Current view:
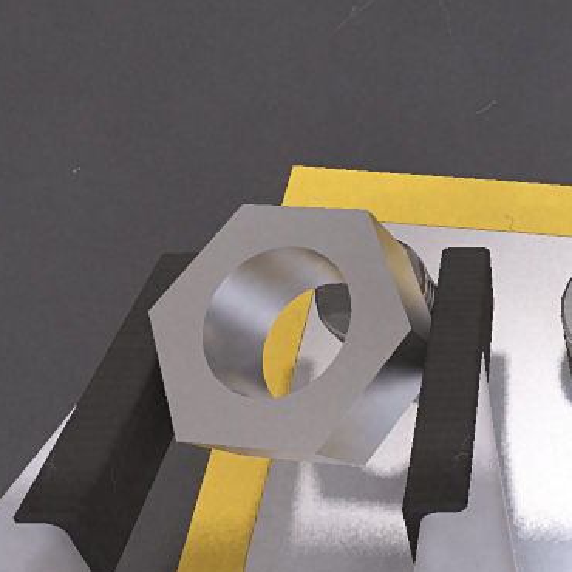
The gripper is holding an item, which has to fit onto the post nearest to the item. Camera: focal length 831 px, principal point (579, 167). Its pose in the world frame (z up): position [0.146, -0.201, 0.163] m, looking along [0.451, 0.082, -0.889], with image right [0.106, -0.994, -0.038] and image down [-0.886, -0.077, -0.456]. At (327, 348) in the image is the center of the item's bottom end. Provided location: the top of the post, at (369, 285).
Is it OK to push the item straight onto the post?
Not yet. Tilt the item's tail end 5 degrees to the right and 2 degrees toward the top of the picture, pivoting on its bottom. Shift the item 0.7 mm to the right and 11.7 mm toward the top of the picture. Then guide it straight on.

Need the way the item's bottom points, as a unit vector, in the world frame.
[0.05, -0.08, -1.00]

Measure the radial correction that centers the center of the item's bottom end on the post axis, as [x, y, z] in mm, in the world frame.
[11.7, 0.5, 0.0]

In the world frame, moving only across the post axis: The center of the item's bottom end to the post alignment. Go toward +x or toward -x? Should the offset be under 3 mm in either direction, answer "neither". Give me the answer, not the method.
+x

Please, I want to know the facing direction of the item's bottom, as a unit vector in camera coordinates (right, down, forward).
[0.12, 0.42, 0.90]

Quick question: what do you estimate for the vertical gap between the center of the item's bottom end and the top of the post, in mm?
11.2 mm

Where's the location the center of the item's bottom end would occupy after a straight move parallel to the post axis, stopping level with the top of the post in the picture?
(353, 371)

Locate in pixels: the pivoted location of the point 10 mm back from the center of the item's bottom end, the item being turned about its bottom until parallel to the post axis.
(299, 324)

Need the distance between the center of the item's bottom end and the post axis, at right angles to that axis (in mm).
11.8 mm
